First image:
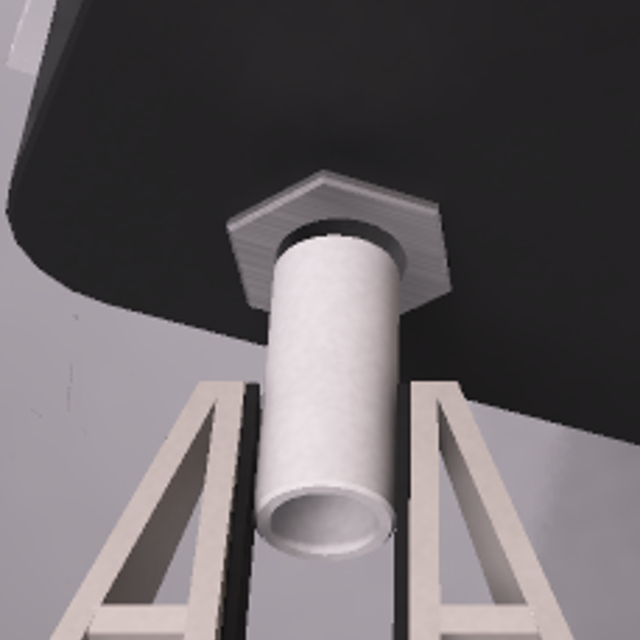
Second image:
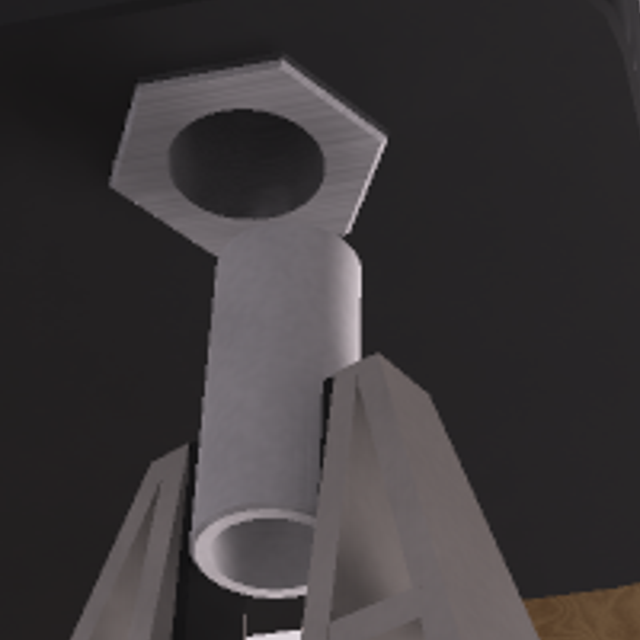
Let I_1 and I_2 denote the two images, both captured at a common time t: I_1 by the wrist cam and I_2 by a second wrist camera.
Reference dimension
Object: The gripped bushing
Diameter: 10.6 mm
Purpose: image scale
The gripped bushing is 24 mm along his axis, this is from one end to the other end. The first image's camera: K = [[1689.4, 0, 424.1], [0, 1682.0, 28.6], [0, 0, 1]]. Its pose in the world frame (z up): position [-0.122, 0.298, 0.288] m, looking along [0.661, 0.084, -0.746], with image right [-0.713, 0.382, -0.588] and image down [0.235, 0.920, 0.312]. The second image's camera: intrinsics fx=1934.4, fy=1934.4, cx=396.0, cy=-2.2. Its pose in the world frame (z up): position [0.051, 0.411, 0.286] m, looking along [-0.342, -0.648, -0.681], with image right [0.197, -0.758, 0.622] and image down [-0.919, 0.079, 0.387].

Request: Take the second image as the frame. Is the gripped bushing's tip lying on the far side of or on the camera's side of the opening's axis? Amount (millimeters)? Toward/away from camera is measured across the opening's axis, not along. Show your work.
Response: The second image: tip at (289, 271), opening at (246, 166)
The first image: tip at (336, 277), opening at (340, 262)
Let g be the gap along the axis, d the offset away from the second image's camera, and s the offset to the right in the second image
s ≈ 3.7 mm
In the second image it looks 7.4 mm out along the axis: 0.72 g + 0.69 d - 0.01 s = 7.4
In the first image it looks 1.3 mm out along the axis: 0.76 g - 0.51 d - 0.41 s = 1.3
Solving: g = 6.4 mm, d = 4.1 mm
Final answer: far side, 4.1 mm
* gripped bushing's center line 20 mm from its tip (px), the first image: (326, 480)
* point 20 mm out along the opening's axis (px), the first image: (331, 451)
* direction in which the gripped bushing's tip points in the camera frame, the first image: [0.00, -0.66, 0.75]
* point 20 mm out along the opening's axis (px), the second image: (227, 382)
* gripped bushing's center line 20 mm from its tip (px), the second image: (275, 504)
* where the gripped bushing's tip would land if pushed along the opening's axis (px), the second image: (292, 207)
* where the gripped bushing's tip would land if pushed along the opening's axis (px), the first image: (339, 221)
